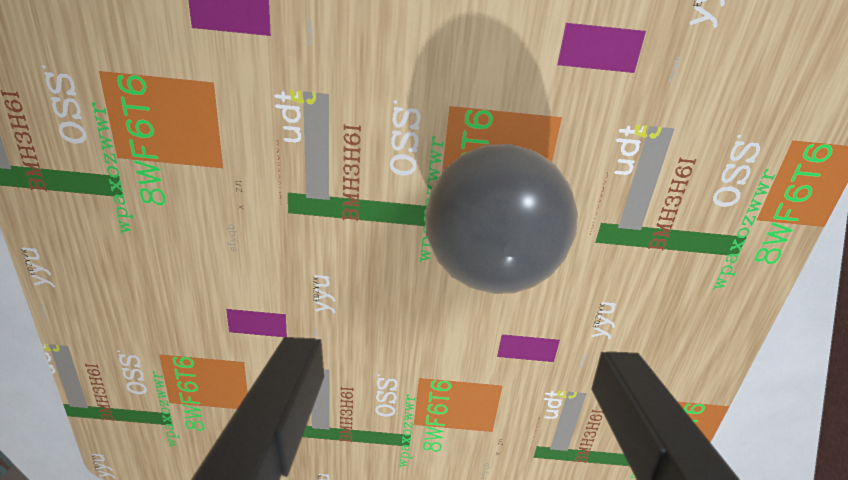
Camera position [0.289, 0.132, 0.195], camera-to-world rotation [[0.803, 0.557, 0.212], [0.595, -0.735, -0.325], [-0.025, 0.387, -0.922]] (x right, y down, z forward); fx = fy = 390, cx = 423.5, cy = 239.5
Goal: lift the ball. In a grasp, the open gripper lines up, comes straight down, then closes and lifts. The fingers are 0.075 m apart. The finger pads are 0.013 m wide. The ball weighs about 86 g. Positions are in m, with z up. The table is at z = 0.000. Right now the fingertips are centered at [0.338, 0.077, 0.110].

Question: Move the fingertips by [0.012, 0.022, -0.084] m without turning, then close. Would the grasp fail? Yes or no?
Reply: No
